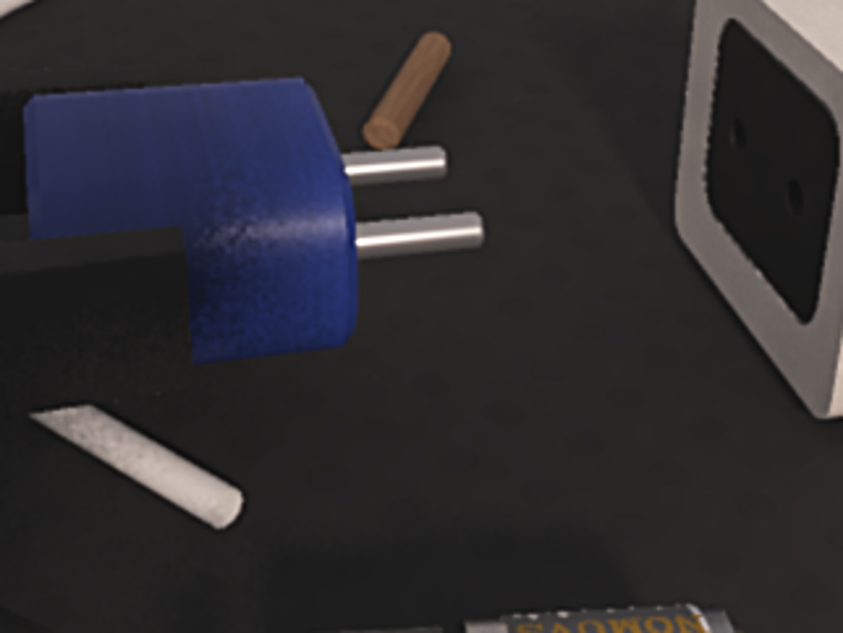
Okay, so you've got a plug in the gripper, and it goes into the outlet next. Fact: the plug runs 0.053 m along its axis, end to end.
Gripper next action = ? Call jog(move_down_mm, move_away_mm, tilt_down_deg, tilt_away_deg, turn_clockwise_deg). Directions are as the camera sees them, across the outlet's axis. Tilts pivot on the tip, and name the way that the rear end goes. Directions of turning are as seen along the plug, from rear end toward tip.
jog(0.0, 0.0, 0, 0, 0)
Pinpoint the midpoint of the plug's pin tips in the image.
(461, 194)
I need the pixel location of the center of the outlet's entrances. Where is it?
(765, 166)
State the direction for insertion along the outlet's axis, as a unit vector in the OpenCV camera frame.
[0.95, -0.09, 0.28]
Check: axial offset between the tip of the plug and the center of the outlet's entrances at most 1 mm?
no
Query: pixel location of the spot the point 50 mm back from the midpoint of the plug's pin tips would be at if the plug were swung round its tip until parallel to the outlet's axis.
(59, 231)
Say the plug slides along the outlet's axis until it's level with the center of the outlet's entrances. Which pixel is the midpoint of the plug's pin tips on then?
(765, 166)
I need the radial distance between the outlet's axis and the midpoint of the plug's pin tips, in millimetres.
0.0 mm
